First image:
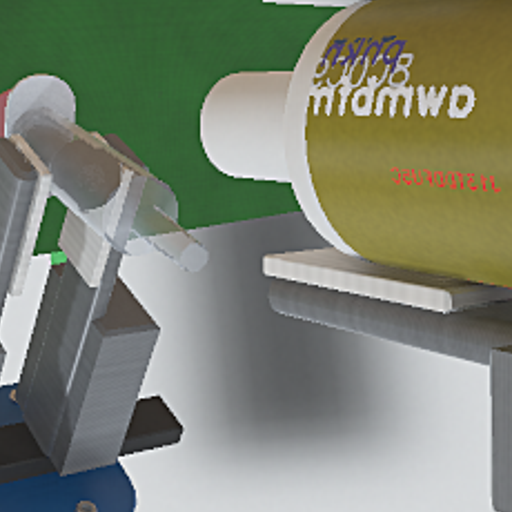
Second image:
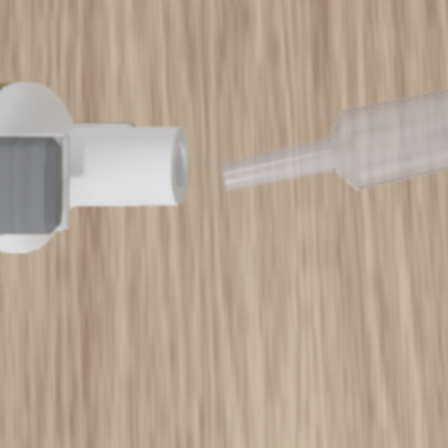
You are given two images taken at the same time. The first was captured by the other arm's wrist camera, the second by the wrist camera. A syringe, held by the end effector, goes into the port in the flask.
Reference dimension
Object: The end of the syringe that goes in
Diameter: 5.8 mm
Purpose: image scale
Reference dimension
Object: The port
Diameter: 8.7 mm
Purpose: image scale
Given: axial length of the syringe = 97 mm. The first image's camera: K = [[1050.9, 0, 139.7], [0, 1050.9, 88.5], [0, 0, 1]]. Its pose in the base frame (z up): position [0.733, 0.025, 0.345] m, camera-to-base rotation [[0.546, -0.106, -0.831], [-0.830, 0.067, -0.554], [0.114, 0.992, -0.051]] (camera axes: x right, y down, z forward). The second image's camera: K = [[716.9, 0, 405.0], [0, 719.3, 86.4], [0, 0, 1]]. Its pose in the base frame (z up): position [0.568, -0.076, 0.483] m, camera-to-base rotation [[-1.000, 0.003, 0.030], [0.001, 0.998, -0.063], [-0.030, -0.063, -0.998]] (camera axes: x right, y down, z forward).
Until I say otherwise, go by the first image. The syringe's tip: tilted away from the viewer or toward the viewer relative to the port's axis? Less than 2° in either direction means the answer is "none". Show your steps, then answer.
Tip at [194, 257]
50 mm back along its center line: [85, 173]
If it were straight, that would be at [38, 224]
The difference has a component of 35.3 px away from the viewer
At about 4.49 px/mm, that's 35.3 / 4.49 = 7.9 mm
Its tail end leans asin(7.9 / 50) = 9° that way, so its tip points toward the viewer
So: toward

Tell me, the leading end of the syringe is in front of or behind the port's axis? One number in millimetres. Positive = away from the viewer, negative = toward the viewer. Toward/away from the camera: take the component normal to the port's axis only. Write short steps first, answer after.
The first image: tip at [194, 257], port at [241, 124]
The second image: tip at [224, 177], port at [180, 166]
Let g be the gap along the axis, d the offset away from the first image's camera, and s the offset downward in the first image
s ≈ 20.2 mm
In the first image it looks 6.6 mm out along the axis: 0.63 g - 0.77 d + 0.08 s = 6.6
In the second image it looks 7.0 mm out along the axis: 0.97 g - 0.06 d - 0.22 s = 7.0
Solving: g = 12.0 mm, d = 3.3 mm
So: 3.3

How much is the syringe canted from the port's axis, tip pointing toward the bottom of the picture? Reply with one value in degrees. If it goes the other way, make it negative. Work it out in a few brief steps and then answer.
Tip at [194, 257]
50 mm back along its center line: [85, 173]
If it were straight, that would be at [38, 224]
The difference has a component of 56.2 px toward the top of the picture
At about 5.19 px/mm, that's 56.2 / 5.19 = 10.8 mm
Its tail end leans asin(10.8 / 50) = 12° that way, so its tip points toward the bottom of the picture
So: 12
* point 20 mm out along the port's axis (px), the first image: [161, 122]
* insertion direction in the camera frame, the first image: [0.55, -0.01, -0.83]
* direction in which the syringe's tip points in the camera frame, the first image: [0.38, 0.18, -0.91]
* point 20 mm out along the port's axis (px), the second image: [284, 165]
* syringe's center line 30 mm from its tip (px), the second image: [395, 140]
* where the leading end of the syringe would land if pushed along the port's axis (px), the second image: [150, 177]
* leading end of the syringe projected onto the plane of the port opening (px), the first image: [244, 268]
